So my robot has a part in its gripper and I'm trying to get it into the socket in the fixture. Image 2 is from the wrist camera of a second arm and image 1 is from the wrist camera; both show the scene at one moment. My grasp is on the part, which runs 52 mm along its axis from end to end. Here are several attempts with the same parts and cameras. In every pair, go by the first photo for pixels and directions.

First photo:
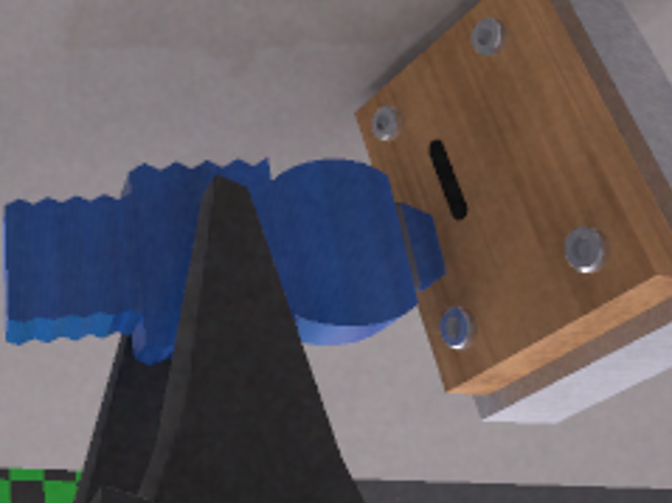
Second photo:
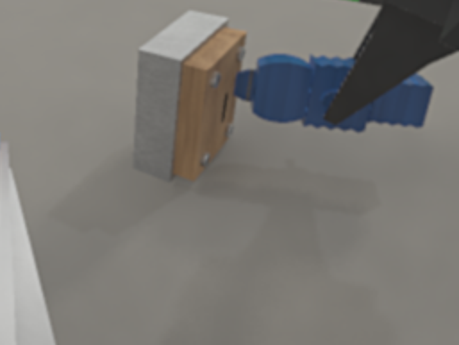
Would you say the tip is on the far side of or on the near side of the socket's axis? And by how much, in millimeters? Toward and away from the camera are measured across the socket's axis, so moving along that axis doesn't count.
Near side, 0.3 mm
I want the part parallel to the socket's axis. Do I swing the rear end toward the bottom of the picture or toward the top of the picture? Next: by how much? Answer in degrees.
Up, 13°
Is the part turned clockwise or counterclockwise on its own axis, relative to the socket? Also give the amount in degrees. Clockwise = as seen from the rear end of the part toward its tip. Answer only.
Clockwise, 10°
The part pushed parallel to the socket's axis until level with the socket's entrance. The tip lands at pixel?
[440, 244]
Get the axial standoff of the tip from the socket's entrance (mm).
0.6 mm

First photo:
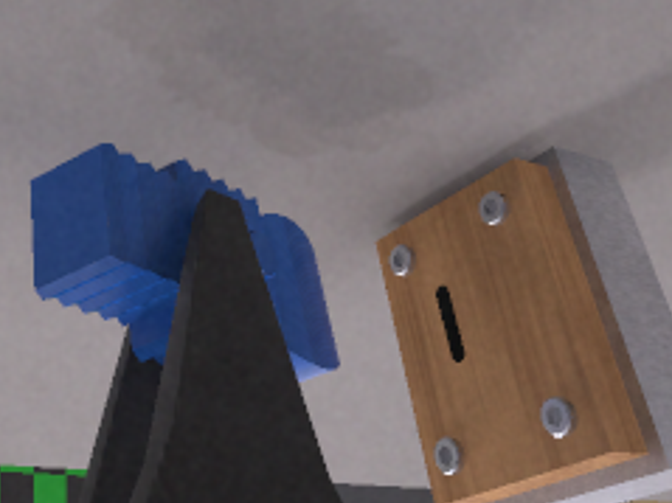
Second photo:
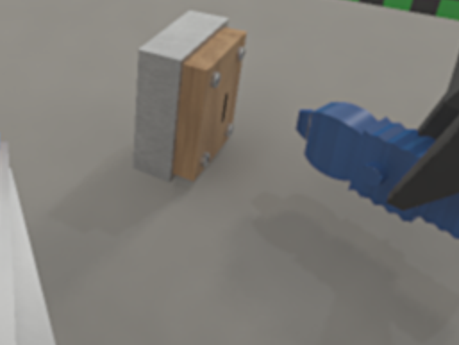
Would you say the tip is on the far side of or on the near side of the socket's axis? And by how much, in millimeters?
Far side, 2.5 mm
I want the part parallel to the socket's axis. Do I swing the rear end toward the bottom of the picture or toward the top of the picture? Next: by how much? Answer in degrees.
Down, 8°
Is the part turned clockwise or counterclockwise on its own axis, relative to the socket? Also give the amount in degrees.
Counterclockwise, 3°
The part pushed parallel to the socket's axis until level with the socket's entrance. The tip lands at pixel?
[436, 338]
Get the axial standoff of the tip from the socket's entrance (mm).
21.3 mm

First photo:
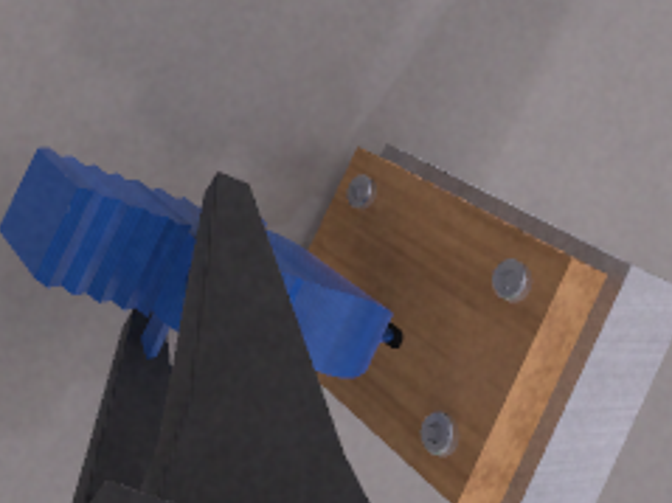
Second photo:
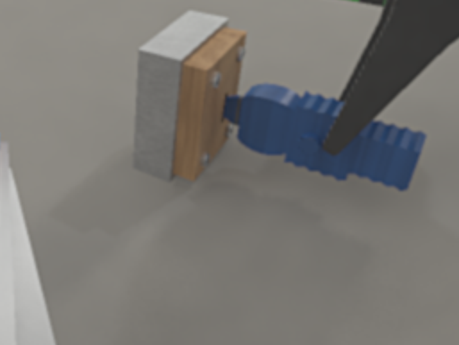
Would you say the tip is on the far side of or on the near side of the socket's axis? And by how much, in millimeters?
Near side, 0.1 mm
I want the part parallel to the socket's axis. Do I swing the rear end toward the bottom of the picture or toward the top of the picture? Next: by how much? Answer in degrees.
0°
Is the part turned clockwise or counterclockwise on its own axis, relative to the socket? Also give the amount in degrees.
0°
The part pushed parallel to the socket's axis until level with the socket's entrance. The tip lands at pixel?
[374, 324]
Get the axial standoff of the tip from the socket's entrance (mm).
0.2 mm

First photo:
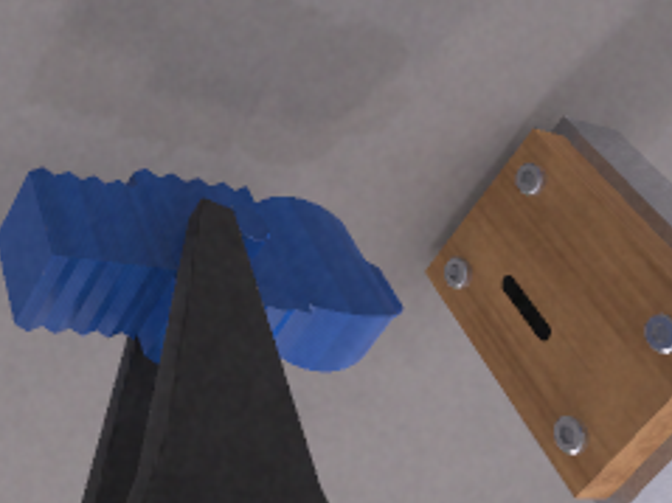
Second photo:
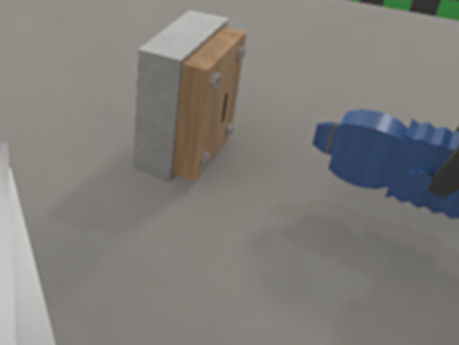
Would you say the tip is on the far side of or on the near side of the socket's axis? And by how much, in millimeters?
0.0 mm
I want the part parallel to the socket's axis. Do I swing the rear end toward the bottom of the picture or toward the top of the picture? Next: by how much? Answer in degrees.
0°
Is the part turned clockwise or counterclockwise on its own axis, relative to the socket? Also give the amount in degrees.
0°
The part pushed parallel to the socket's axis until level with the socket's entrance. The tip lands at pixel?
[525, 307]
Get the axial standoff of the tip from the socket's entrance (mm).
26.9 mm

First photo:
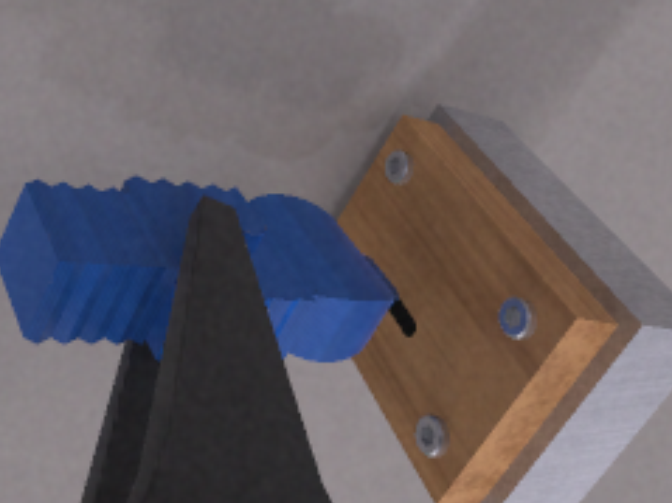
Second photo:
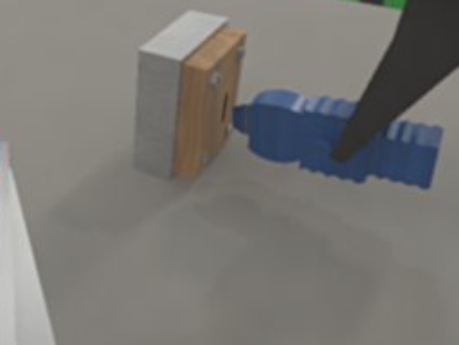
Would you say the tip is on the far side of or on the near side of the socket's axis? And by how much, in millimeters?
Near side, 1.8 mm
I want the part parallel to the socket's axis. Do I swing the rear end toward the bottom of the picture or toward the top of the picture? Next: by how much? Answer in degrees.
Up, 4°
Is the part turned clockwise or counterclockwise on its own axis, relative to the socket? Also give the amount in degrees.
Counterclockwise, 1°
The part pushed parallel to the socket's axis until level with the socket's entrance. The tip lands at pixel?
[404, 282]
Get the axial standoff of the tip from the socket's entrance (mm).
4.0 mm

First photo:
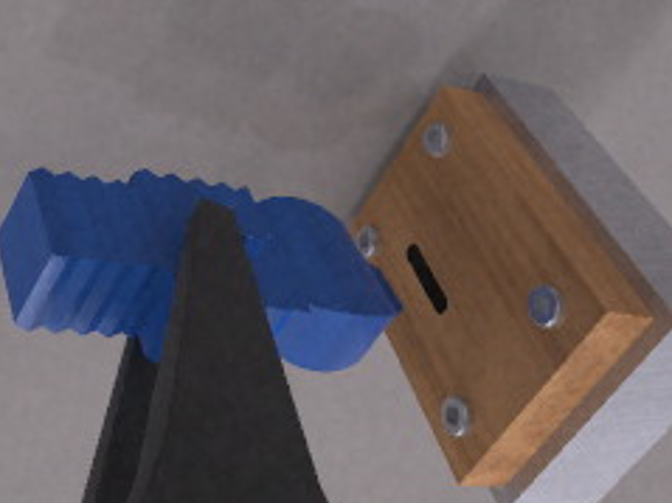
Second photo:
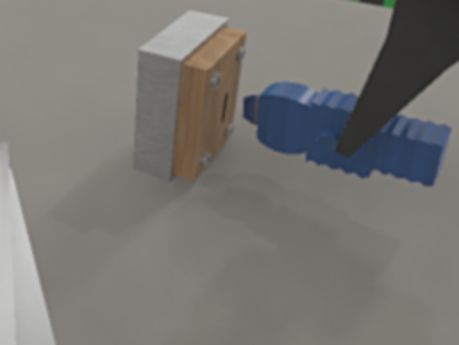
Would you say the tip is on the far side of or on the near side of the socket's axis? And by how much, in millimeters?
Far side, 1.3 mm
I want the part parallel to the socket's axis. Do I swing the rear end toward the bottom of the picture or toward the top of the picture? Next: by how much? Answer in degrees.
0°
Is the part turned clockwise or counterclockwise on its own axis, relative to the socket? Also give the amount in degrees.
Counterclockwise, 2°
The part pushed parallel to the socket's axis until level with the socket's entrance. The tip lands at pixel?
[418, 294]
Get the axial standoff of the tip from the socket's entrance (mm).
5.1 mm
